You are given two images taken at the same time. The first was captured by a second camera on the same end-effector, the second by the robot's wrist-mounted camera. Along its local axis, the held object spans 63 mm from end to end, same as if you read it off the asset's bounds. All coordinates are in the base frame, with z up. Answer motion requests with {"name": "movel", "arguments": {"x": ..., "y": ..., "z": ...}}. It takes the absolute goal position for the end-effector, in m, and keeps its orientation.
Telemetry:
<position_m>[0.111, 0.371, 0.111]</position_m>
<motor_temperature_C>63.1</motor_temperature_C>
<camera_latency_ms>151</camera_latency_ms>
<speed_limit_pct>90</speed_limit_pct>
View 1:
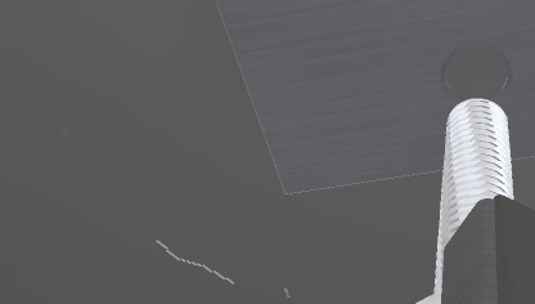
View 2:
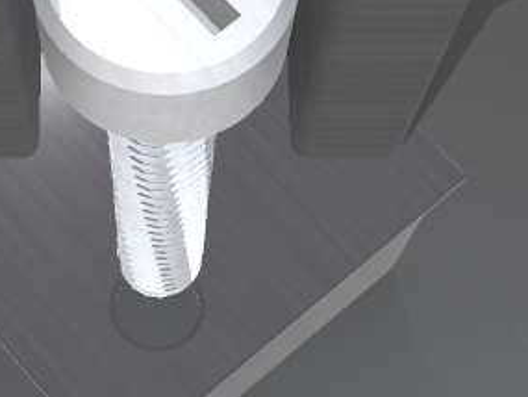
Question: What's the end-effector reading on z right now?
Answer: 0.111
